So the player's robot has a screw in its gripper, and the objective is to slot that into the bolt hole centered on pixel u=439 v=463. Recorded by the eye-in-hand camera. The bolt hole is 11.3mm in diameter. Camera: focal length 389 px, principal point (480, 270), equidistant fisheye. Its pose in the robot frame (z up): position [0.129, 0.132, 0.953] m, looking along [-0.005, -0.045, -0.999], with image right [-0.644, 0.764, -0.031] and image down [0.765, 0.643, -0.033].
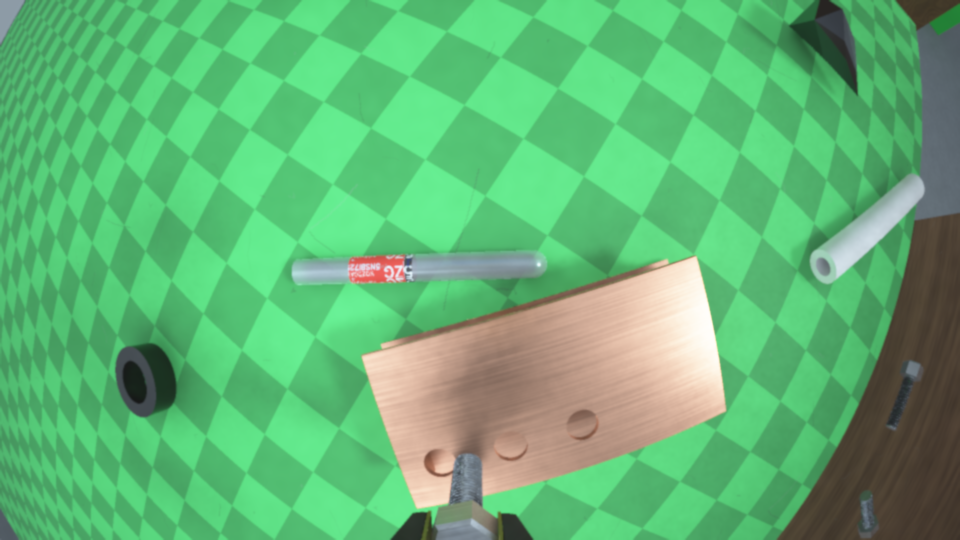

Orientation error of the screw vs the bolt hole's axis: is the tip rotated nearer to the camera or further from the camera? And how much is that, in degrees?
1 deg nearer
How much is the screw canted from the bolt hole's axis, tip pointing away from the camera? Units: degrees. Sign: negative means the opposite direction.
-1
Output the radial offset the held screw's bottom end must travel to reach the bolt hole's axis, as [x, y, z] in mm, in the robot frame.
[6.2, -7.4, 0.0]
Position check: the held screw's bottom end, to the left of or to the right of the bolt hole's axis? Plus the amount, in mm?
9 mm right
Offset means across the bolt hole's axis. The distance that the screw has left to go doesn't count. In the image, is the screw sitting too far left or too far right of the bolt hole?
Right
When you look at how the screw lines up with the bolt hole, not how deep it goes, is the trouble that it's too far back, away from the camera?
No
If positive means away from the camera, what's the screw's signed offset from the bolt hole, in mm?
-2 mm
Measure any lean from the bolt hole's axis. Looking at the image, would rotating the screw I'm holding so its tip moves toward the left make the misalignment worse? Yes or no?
Yes
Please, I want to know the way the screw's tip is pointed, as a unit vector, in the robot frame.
[-0.01, -0.05, -1.00]
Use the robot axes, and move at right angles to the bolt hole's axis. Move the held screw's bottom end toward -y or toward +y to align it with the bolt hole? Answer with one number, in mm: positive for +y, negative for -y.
-7
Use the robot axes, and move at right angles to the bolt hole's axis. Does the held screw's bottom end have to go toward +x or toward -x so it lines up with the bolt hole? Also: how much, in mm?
6 mm +x
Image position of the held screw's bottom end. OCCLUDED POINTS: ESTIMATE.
(468, 464)
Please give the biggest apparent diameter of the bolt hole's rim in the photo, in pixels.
33
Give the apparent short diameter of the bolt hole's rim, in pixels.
28
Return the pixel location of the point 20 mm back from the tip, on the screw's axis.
(466, 495)
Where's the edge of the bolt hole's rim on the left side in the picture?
(423, 459)
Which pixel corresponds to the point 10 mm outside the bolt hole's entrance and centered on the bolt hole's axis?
(436, 476)
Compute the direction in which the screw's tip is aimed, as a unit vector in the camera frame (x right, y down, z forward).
[0.00, 0.00, 1.00]
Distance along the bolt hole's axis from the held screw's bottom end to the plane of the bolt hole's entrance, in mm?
0 mm
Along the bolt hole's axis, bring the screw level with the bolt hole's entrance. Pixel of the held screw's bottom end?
(468, 464)
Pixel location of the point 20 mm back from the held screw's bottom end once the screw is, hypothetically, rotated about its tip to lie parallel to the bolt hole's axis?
(464, 493)
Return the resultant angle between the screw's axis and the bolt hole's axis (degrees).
3
